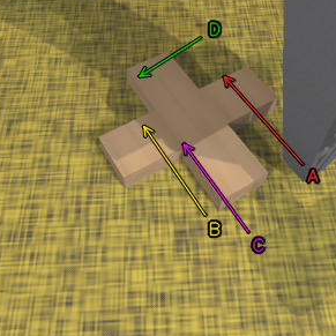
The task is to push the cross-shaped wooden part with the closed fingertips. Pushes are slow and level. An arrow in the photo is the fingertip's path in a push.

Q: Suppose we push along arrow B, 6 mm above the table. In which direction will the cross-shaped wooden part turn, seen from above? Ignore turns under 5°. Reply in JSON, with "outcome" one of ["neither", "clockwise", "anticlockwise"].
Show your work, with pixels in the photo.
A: The push goes from (205, 215) to (144, 126).
In the photo, it goes mostly up.
The center of mass is at (190, 123).
The push's line passes left of the center of mass.
Pushing up, left of the center of mass, turns it clockwise.
Answer: {"outcome": "clockwise"}
